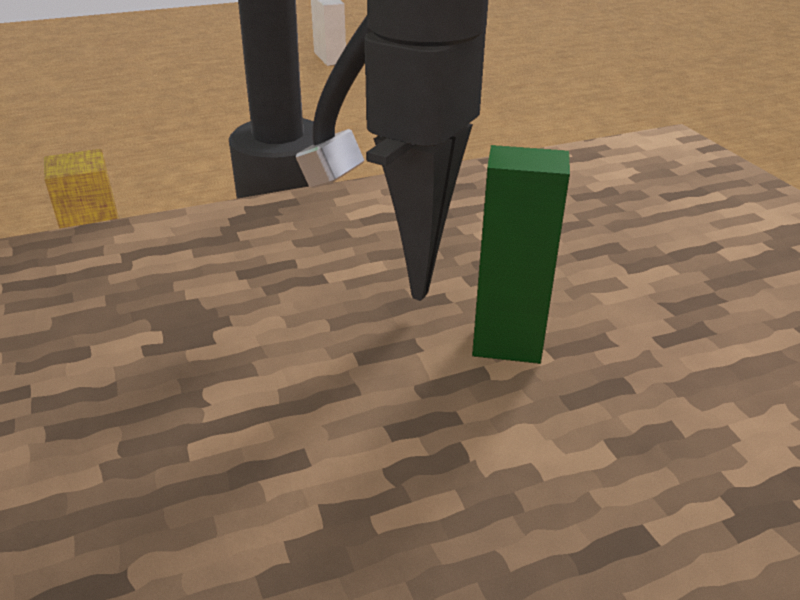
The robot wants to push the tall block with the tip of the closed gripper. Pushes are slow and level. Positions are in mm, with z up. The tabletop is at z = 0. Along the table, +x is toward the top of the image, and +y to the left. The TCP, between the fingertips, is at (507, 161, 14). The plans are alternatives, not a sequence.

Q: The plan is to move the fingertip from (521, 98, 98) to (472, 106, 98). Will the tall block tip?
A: Yes

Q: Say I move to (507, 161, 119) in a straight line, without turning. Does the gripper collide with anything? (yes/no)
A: no

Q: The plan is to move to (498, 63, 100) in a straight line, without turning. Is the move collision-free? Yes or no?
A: No

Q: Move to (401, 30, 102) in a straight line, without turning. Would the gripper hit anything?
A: Yes.

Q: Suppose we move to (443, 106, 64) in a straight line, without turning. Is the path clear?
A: No.
